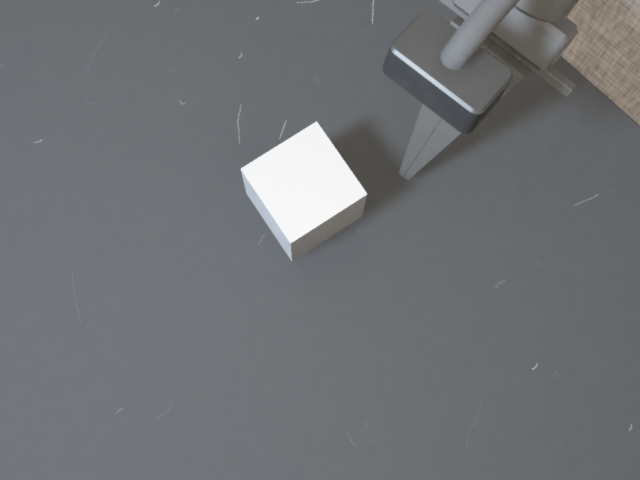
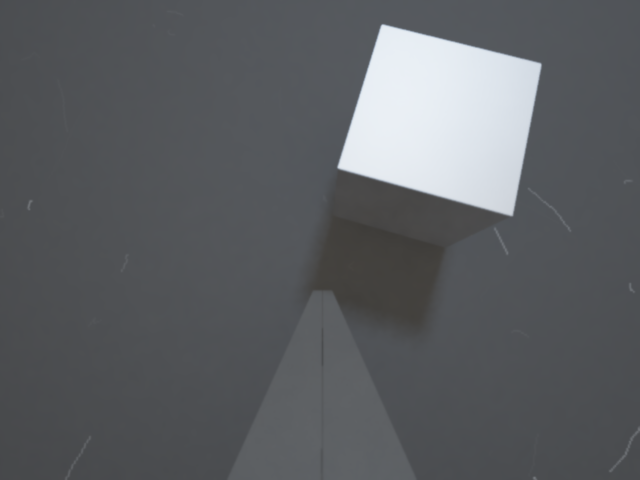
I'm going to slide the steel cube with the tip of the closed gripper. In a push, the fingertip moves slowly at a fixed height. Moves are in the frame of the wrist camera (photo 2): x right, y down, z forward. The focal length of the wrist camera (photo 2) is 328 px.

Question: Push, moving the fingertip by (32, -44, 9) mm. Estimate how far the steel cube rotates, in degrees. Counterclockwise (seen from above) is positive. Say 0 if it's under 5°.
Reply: 0
